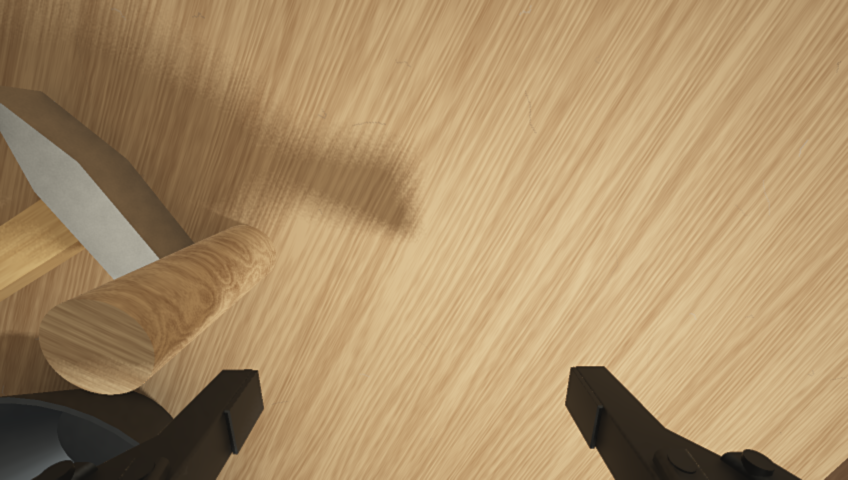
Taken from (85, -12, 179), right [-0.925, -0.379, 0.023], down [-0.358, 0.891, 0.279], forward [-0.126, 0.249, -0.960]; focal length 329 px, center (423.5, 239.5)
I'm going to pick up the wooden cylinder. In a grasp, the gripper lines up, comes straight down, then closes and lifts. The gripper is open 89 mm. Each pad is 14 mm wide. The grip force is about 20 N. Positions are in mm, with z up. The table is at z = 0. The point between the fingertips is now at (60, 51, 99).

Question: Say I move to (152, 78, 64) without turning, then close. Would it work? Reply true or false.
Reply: true

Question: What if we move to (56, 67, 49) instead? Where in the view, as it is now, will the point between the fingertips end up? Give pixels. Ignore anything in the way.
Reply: (411, 340)

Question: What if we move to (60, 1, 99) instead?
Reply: (489, 234)

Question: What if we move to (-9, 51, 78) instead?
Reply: (585, 403)
